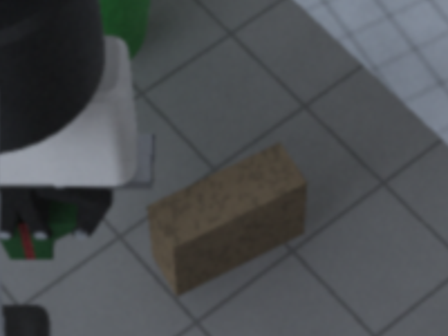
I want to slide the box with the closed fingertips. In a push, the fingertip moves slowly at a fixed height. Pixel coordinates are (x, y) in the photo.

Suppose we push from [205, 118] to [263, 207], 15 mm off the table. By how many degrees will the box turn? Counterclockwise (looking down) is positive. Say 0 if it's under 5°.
-30
